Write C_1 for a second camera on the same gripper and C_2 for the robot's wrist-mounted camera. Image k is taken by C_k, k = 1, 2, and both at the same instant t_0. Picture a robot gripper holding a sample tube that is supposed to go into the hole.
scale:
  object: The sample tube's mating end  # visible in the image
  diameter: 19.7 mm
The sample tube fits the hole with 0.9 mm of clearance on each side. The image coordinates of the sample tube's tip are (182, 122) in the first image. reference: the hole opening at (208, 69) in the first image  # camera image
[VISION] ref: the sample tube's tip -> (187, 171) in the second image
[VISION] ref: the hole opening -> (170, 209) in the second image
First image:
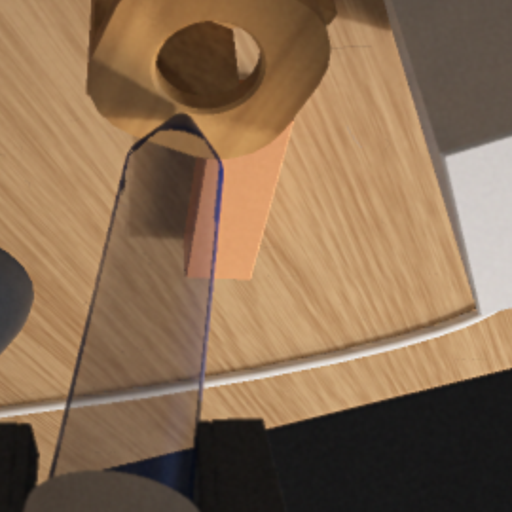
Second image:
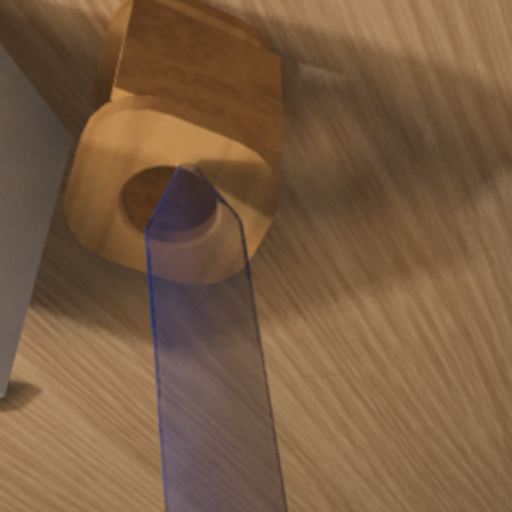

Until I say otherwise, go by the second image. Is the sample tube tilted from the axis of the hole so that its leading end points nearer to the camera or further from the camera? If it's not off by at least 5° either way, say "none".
Nearer
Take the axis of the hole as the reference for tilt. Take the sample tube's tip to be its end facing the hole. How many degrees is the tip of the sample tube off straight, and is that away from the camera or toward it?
6°, toward the camera
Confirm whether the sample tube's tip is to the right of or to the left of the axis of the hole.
Right
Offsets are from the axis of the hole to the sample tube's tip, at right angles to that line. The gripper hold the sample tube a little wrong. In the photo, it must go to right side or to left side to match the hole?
Left side
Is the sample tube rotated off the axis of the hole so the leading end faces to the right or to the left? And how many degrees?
9° left
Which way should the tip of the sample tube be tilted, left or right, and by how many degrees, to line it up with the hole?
Right, 9 degrees
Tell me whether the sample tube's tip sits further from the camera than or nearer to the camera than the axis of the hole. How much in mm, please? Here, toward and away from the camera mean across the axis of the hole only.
12 mm nearer
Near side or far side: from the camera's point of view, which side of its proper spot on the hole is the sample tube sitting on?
Near side
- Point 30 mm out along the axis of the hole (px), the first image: (216, 175)
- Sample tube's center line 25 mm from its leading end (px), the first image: (169, 196)
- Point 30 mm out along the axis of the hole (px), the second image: (159, 304)
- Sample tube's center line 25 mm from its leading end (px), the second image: (198, 263)
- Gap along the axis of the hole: 2 mm
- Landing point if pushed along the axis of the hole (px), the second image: (188, 164)
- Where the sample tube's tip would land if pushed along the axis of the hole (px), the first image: (181, 115)
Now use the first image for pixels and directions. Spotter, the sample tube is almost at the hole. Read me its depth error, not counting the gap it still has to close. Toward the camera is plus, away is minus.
-11 mm
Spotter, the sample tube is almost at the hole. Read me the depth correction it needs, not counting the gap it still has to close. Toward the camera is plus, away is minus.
+11 mm
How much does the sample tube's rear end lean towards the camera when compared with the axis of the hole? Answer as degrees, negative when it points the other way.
+8
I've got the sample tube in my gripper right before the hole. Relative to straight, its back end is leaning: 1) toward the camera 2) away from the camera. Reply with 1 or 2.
1
